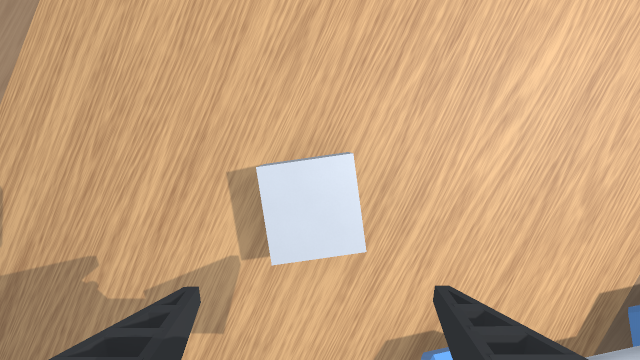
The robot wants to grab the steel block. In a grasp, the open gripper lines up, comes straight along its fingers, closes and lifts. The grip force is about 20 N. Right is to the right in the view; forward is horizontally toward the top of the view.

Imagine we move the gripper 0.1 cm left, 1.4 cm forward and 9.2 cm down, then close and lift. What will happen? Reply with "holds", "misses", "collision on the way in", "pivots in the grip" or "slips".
holds

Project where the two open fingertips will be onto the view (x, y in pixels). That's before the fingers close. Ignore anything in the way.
(250, 201) and (380, 201)

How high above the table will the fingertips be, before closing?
2.5 cm

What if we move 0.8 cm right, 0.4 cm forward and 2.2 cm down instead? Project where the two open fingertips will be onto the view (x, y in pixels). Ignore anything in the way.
(239, 260) and (435, 259)

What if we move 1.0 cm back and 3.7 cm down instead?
(229, 280) and (404, 280)

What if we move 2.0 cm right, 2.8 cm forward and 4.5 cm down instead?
(277, 187) and (448, 186)
